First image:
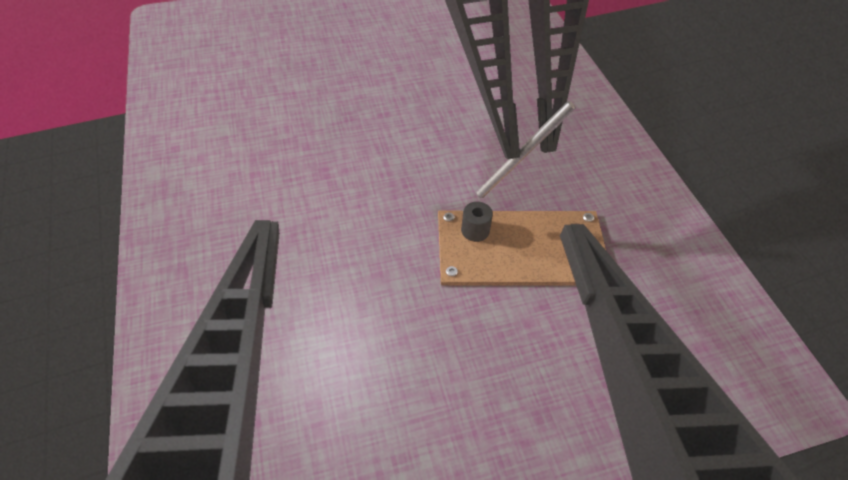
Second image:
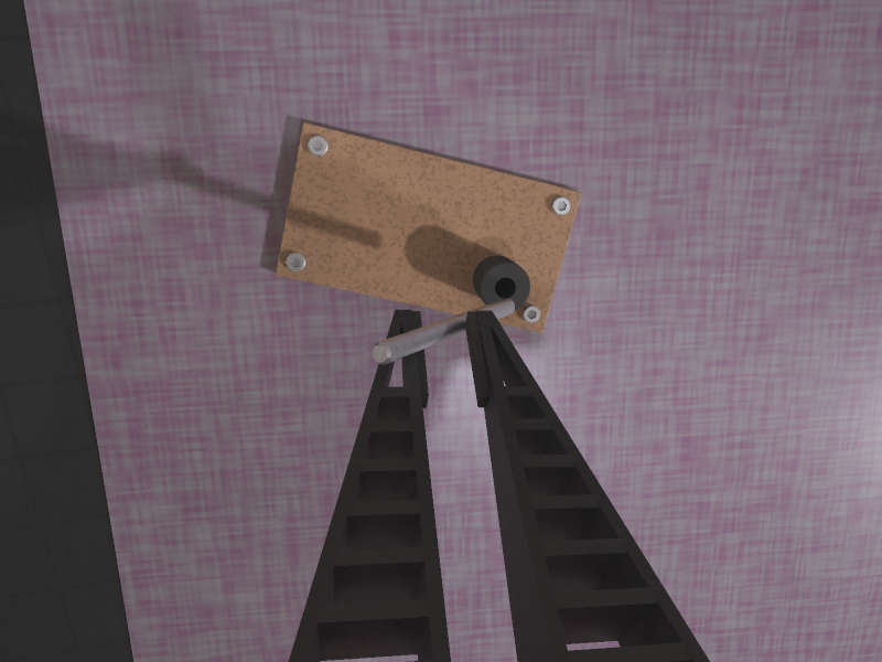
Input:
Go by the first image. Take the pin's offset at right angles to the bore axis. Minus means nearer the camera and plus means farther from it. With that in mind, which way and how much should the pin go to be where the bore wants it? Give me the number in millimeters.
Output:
-4 mm

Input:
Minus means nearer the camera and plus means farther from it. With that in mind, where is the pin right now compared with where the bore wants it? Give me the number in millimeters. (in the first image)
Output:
+4 mm

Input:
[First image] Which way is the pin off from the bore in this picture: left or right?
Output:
left

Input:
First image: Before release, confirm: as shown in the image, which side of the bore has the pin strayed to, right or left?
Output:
Left

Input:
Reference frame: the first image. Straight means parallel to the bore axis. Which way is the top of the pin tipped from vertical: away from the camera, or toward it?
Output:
away

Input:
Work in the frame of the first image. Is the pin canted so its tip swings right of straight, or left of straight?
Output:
Left

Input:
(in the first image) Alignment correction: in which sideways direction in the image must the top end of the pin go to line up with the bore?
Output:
Left

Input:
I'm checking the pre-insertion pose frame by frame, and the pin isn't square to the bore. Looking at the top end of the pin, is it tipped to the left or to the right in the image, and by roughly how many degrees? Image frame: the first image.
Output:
To the right, about 32°
